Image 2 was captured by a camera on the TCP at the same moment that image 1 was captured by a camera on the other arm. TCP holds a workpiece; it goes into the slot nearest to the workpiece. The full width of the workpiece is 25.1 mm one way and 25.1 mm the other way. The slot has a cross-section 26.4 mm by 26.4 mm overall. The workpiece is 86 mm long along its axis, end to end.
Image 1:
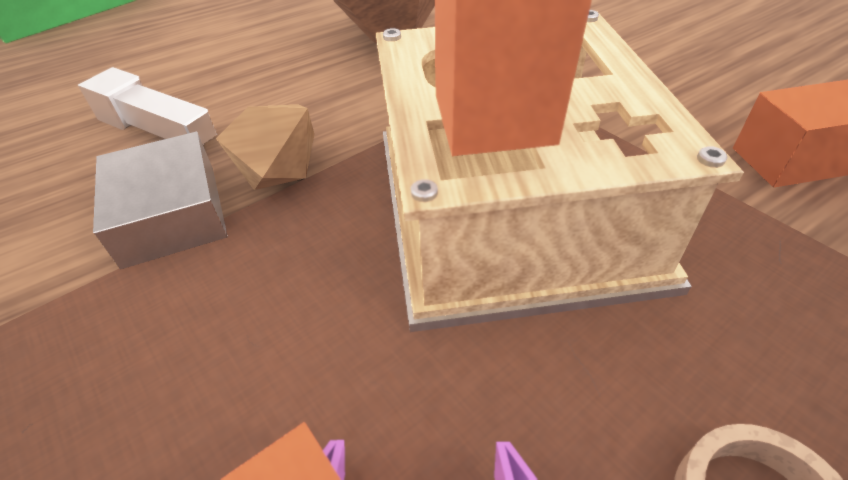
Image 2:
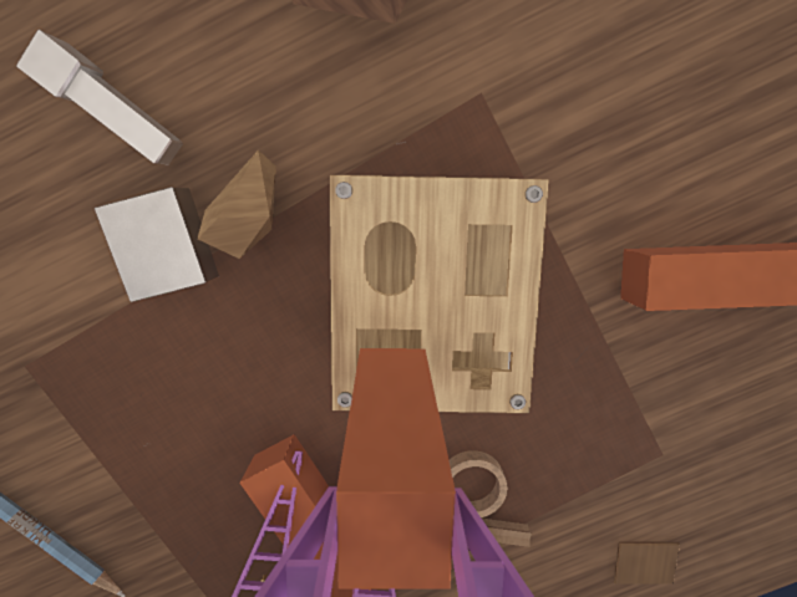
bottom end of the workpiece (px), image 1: (493, 119)
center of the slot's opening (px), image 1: (482, 143)
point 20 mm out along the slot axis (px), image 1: (486, 72)
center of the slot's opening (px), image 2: (388, 360)
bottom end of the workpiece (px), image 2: (392, 378)
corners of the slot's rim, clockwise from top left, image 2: (356, 328), (421, 329), (420, 390), (356, 389)
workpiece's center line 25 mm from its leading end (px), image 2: (392, 408)
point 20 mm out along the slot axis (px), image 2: (388, 378)
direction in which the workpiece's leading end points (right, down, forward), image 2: [-0.02, -0.25, 0.97]
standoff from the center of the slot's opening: 10 mm
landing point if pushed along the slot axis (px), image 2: (392, 369)
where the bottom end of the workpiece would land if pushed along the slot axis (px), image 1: (491, 151)

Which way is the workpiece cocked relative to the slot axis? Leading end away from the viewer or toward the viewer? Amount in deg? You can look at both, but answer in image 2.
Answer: 2° toward

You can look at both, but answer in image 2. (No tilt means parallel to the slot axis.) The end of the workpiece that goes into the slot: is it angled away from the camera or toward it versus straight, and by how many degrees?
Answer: Toward the camera, 2°

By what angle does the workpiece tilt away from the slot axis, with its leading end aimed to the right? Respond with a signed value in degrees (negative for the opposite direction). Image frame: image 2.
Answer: -1

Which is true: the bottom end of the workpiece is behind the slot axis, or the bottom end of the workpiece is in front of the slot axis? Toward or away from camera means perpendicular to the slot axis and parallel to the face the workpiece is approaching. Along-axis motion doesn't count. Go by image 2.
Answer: behind

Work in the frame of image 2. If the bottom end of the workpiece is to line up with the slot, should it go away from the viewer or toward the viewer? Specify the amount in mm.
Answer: 4 mm toward
